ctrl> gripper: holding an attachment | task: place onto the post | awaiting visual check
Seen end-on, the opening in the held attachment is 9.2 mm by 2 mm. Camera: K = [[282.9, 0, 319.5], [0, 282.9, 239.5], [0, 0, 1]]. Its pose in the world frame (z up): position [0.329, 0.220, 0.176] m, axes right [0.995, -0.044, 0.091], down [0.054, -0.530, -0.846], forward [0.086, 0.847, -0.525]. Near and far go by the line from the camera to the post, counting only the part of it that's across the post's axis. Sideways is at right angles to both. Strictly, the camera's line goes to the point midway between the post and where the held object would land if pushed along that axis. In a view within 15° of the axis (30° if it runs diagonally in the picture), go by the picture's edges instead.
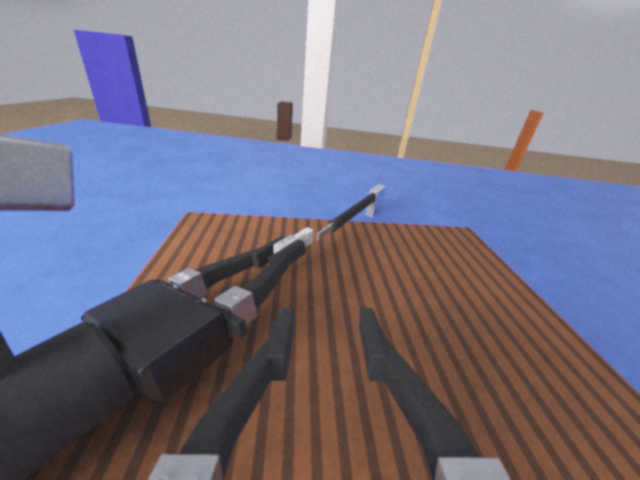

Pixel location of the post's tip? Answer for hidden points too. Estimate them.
[317, 236]
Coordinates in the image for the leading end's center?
[309, 235]
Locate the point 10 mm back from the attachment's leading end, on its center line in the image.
[303, 238]
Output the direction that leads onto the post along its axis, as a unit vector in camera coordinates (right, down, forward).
[0.54, -0.40, 0.74]
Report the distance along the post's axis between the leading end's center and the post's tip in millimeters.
5.3 mm
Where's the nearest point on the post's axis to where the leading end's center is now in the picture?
[314, 239]
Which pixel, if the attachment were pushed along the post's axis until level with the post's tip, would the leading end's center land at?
[312, 233]
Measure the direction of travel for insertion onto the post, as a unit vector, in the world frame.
[0.58, 0.82, 0.00]
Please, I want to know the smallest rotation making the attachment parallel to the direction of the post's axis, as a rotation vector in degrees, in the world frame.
[0, 0, 2]
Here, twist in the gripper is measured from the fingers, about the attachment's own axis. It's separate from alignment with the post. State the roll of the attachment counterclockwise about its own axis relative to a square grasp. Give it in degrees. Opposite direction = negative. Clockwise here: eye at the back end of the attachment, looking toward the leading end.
-13
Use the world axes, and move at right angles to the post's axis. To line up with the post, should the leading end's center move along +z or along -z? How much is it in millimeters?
-z, 2.0 mm
